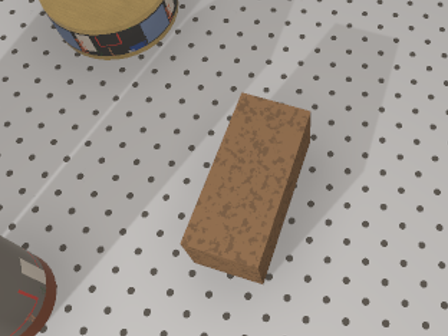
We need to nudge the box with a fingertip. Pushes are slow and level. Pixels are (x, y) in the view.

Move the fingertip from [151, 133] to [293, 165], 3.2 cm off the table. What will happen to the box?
It slides, and turns clockwise by about 55° (seen from above).
